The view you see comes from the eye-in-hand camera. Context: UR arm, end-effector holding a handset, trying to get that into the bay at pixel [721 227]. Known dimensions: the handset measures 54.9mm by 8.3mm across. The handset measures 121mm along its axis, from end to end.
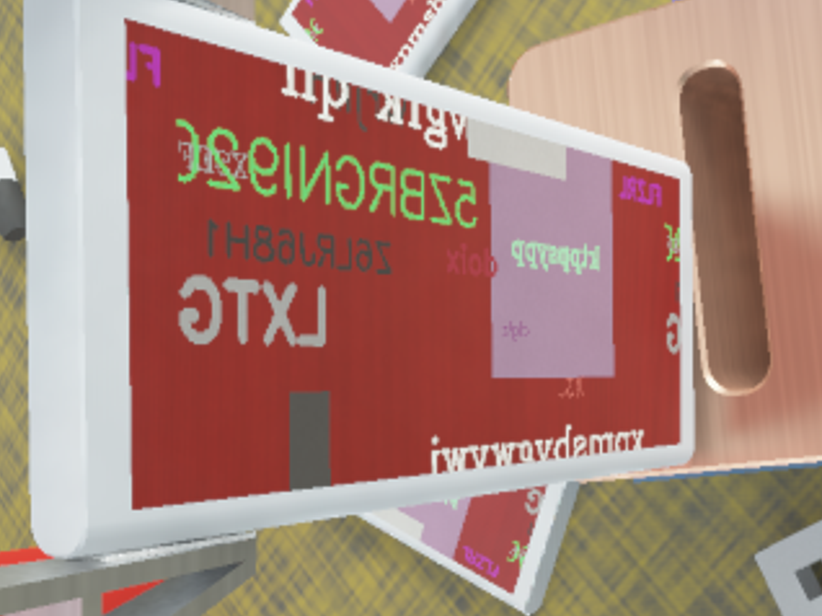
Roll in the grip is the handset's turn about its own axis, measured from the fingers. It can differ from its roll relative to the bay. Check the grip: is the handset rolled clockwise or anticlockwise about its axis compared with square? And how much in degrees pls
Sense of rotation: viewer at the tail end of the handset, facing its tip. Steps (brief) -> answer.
Across its tip, its midline runs from (671, 162) to (674, 464)
Square in the fingers, that would run from (671, 162) to (674, 464)
So it's rolled about 0°
Answer: 0°
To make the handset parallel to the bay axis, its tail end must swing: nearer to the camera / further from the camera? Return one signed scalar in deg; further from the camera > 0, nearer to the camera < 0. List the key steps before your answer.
Tip at (673, 313)
50 mm back along its center line: (508, 300)
If it were straight, that would be at (508, 300)
The difference has a component of 0.0 px further from the camera
At about 5.61 px/mm, that's 0.0 / 5.61 = 0.0 mm
Its tail end leans asin(0.0 / 50) = 0° that way
Answer: 0
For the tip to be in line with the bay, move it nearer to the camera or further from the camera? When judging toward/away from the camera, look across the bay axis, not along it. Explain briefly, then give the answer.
Tip at (673, 313), bay at (721, 227)
Gap along the axis ≈ 3.6 mm
Pushed straight in, it lands at (682, 314)
Its miss has a component of 25.7 px further from the camera
Scale that way ≈ 4.88 px/mm
Offset = 25.7 / 4.88 = 5.3 mm
Answer: nearer
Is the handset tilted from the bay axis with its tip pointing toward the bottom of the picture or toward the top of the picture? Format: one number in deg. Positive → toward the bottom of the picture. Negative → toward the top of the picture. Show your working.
Tip at (673, 313)
50 mm back along its center line: (508, 300)
If it were straight, that would be at (508, 300)
The difference has a component of 0.0 px toward the top of the picture
At about 6.92 px/mm, that's 0.0 / 6.92 = 0.0 mm
Its tail end leans asin(0.0 / 50) = 0° that way
Answer: 0
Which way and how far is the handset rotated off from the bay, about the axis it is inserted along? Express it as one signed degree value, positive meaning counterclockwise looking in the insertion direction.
-6°
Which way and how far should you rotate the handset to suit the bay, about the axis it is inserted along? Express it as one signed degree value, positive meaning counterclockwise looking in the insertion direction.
+6°
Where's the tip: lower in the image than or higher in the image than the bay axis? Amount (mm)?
lower, 16.5 mm
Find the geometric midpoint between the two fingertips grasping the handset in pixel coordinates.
(235, 280)
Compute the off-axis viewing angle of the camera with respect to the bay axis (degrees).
27°
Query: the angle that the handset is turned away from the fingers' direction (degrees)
7°
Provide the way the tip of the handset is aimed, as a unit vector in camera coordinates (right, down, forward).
[0.50, -0.01, 0.87]
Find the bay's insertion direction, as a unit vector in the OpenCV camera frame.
[0.50, -0.01, 0.87]
